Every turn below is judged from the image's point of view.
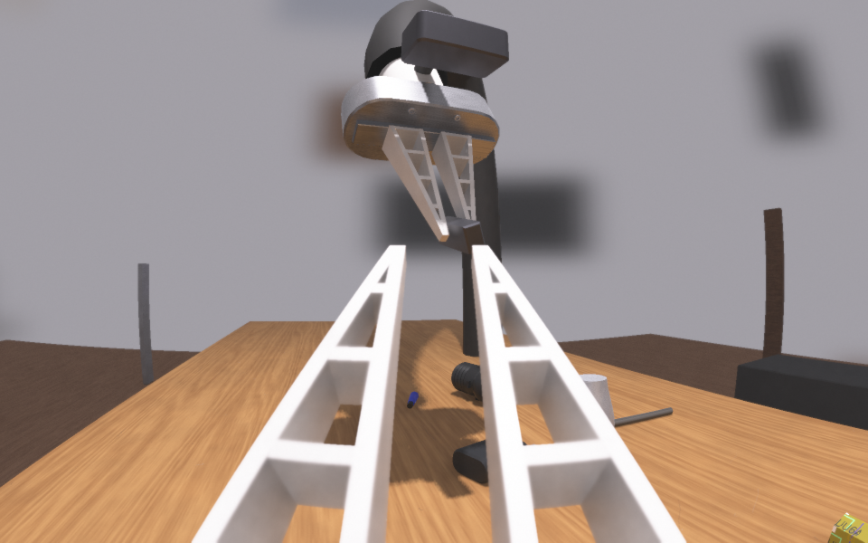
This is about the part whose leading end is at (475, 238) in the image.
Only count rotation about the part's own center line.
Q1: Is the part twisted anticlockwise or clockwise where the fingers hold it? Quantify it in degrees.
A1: anticlockwise, 20°
